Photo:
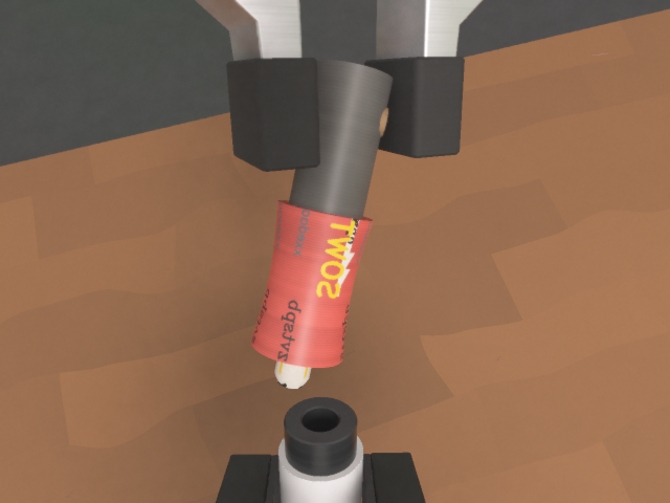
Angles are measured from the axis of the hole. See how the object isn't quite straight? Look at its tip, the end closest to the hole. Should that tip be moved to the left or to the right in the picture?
Right
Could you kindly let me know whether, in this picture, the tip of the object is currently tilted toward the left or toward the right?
The tip is tilted toward the left.
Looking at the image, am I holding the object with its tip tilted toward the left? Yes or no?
Yes
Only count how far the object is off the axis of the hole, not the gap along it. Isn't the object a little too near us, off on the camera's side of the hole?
Yes
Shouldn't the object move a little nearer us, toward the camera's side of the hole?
No
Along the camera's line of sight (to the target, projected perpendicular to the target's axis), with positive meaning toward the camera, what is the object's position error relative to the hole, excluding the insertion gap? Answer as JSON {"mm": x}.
{"mm": 1.9}
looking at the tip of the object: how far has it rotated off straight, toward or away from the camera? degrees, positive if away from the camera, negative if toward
-12°
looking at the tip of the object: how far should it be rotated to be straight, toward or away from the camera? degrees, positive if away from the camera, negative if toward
+12°
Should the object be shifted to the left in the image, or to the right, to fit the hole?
It should be shifted to the right.
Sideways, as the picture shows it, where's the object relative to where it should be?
Too far left
